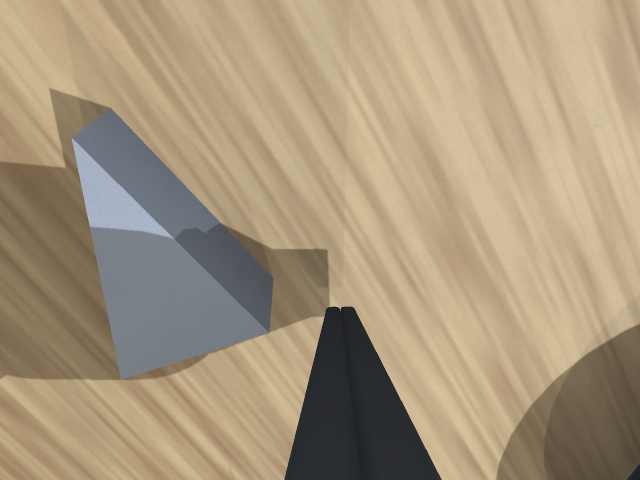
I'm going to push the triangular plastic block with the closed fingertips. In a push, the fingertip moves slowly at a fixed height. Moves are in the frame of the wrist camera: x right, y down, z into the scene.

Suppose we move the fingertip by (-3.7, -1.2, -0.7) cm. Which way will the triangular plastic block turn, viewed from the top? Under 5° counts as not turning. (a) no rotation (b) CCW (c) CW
c

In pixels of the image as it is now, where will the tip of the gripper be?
(185, 275)
